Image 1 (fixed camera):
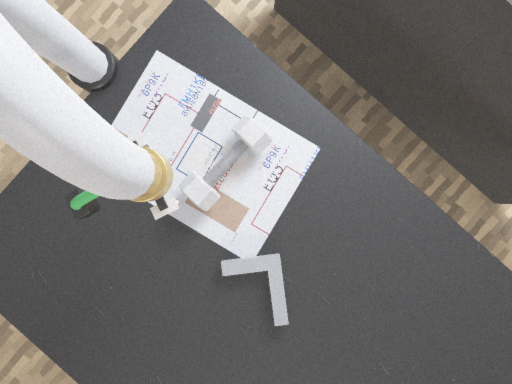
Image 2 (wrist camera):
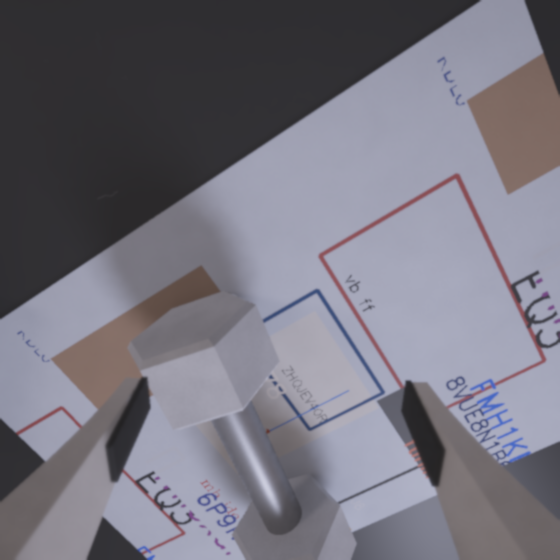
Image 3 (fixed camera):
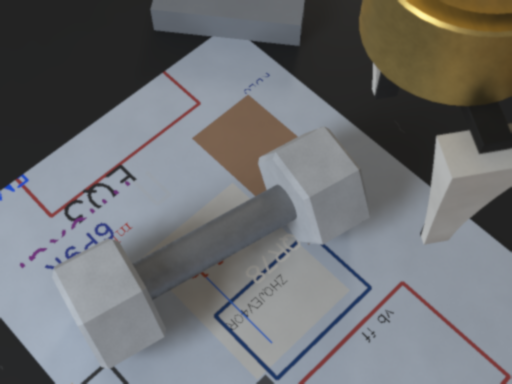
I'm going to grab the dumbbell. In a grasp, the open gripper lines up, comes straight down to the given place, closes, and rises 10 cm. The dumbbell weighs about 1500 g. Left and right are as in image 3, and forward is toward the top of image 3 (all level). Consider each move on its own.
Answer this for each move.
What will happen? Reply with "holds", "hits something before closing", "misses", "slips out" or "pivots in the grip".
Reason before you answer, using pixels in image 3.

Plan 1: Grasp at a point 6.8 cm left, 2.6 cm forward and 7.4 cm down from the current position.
Open fingertips: (256, 133) and (282, 246)
Their height above the table: 3.7 cm
Way in: clear.
The fingers overlap it by 2.4 cm from their tips.
They meet a corner or a slope.
That's too steep for friction to hold.
Answer: slips out

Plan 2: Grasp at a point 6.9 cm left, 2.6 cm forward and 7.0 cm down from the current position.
Open fingertips: (254, 130) and (280, 243)
Their height above the table: 4.1 cm
Way in: clear.
The fingers overlap it by 1.8 cm from their tips.
They meet a corner or a slope.
That's too steep for friction to hold.
Answer: slips out
